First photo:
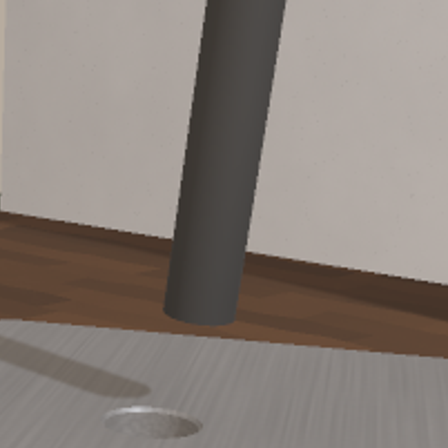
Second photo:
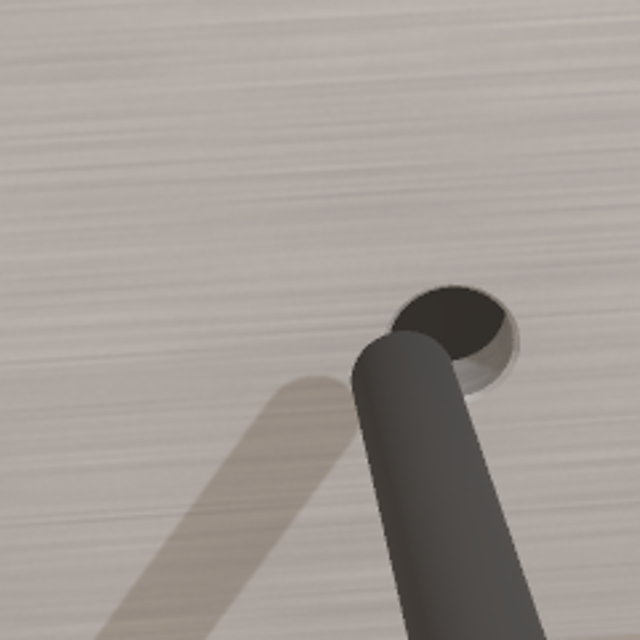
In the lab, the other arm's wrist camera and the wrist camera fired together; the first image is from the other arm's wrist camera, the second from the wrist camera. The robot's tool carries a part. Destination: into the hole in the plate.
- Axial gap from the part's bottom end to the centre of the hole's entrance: 13.3 mm
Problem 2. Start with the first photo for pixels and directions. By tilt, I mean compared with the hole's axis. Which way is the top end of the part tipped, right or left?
It's tipped right.
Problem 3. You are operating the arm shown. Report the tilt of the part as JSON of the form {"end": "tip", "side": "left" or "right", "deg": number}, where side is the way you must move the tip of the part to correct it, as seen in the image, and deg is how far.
{"end": "tip", "side": "right", "deg": 4.3}
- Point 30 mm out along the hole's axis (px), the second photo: (481, 525)
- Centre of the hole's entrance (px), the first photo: (151, 422)
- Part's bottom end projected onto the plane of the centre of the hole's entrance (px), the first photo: (191, 414)
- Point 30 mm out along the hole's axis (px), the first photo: (165, 185)
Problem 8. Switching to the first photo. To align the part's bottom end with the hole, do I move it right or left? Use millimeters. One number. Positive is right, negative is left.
-5.1
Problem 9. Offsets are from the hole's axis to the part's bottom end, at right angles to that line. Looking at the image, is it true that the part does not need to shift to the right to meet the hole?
Yes
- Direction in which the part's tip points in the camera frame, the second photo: [-0.13, -0.32, 0.94]
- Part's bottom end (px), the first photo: (198, 314)
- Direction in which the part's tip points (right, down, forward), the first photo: [-0.07, 0.94, 0.34]
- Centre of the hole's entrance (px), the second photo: (451, 345)
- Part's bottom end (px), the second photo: (402, 378)
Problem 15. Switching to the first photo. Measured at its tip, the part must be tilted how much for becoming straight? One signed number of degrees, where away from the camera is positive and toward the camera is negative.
-4.2°
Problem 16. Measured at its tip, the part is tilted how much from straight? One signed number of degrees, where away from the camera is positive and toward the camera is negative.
+4.2°
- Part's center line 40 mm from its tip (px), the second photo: (471, 621)
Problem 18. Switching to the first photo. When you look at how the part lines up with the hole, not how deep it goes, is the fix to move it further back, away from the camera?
No
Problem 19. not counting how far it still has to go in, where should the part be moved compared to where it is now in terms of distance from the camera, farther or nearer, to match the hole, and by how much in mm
nearer, 4.6 mm
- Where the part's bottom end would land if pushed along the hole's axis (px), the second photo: (394, 307)
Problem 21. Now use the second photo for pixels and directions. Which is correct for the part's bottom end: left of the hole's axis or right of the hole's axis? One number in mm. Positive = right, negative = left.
-4.8
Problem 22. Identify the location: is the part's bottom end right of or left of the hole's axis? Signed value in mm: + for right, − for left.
-4.8
